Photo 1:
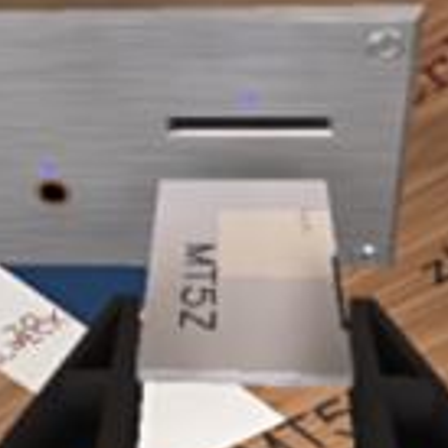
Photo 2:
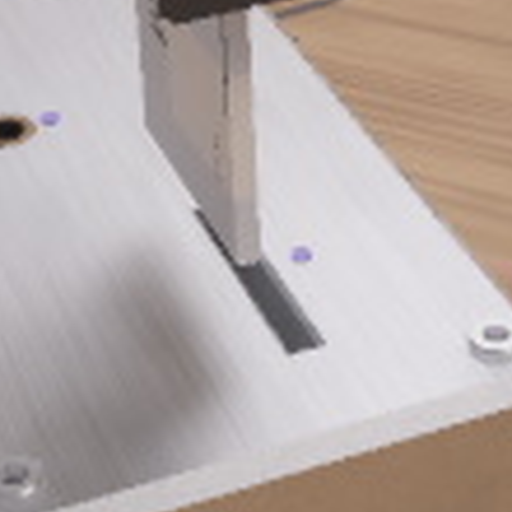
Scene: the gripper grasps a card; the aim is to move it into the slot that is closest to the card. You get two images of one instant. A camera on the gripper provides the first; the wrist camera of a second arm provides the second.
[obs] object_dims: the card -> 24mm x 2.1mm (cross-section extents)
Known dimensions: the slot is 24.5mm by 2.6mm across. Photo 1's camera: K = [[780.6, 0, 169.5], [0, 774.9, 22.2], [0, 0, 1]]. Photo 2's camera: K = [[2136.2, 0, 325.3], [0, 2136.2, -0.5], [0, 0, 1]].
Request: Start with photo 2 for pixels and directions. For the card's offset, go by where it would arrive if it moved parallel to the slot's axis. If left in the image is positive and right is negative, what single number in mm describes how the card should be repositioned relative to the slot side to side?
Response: -4 mm
